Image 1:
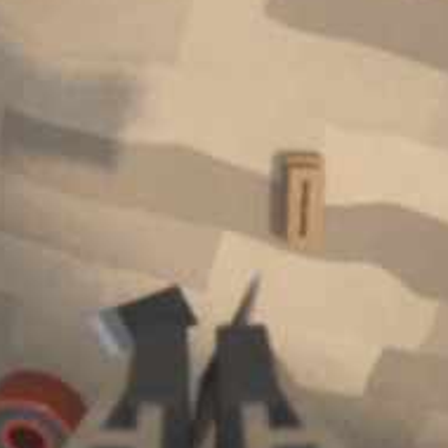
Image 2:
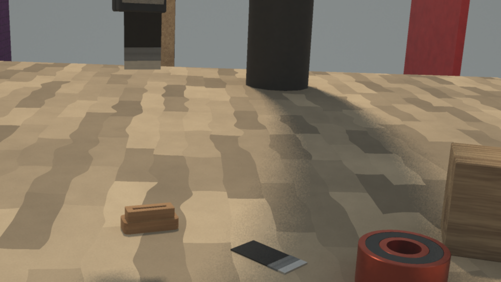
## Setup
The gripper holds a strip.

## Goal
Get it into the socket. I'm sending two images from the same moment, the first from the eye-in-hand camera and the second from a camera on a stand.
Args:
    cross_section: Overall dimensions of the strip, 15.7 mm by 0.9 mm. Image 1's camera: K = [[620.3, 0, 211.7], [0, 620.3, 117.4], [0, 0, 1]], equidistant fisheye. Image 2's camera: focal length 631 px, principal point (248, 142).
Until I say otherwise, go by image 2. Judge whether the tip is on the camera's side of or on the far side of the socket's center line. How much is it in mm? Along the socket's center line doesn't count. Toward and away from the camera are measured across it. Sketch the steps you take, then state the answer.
Image 2: tip at (142, 69), socket at (149, 207)
Image 1: tip at (252, 313), socket at (303, 209)
Let g be the gap along the axis, d the offset away from image 2's camera, and s the offset to the right in image 2
s ≈ -3.7 mm
In image 2 it looks 60.0 mm out along the axis: 0.94 g + 0.35 d = 60.0
In image 1 it looks -12.3 mm across the axis (right is positive): 0.88 d - 0.47 s = -12.3
Solving: g = 69.8 mm, d = -16.0 mm
So: 16.0 mm to the camera's side
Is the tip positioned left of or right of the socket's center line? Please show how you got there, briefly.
Tip at (142, 69), socket at (149, 207)
Gap along the axis ≈ 70.1 mm
Pushed straight in, it lands at (141, 219)
Its miss has a component of 7.8 px left
Scale that way ≈ 2.12 px/mm
Offset = 7.8 / 2.12 = 3.7 mm
So: Left
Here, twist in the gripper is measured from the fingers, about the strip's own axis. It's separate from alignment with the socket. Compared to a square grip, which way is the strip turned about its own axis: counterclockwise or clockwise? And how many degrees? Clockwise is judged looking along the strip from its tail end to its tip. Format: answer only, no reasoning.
8° clockwise
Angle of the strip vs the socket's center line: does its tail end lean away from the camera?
No
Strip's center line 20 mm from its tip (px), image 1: (220, 376)
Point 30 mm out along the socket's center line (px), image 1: (314, 254)
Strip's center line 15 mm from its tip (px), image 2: (142, 35)
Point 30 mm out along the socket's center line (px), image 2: (150, 148)
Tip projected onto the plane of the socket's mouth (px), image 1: (251, 184)
